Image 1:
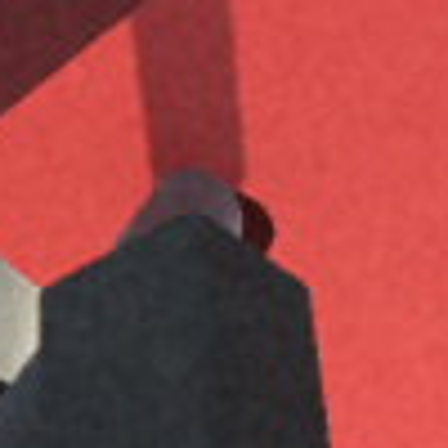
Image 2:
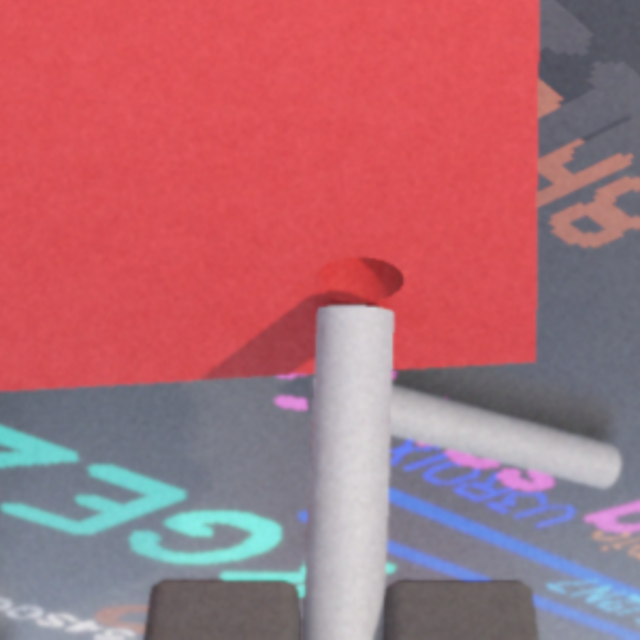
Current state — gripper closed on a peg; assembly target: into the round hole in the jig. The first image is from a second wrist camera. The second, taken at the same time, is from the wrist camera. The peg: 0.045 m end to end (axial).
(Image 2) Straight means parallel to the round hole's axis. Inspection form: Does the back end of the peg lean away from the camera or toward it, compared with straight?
The back end leans 20.8° away from the camera.
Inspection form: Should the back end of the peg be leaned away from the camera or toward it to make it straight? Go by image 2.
The back end should be leaned 20.8° toward the camera.
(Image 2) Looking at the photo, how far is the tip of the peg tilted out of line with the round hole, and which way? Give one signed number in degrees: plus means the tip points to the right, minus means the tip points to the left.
2.5°
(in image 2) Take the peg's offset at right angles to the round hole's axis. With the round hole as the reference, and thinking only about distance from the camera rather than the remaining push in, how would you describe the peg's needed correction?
Closer to the camera
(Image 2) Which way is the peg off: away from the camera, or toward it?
away
